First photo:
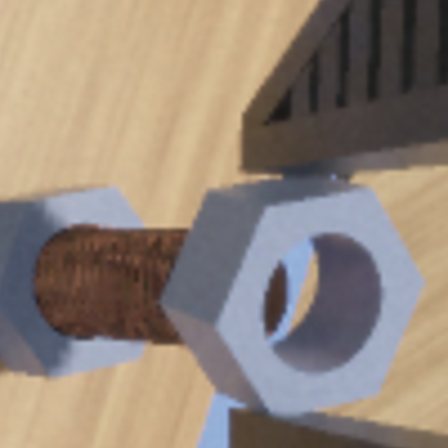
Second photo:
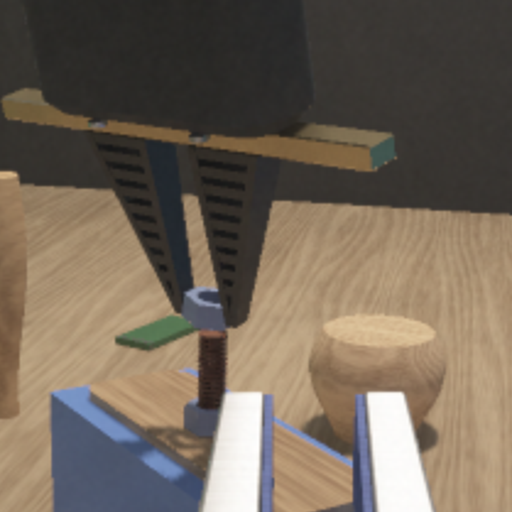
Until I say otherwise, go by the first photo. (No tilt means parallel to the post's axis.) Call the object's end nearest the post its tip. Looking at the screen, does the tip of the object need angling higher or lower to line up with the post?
Lower
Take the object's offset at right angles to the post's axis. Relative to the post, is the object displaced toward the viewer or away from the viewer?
Toward the viewer
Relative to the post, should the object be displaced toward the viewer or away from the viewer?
Away from the viewer
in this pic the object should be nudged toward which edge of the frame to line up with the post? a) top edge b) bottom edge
b
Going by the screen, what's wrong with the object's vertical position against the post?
It's high
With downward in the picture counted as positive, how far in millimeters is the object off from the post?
-0.7 mm
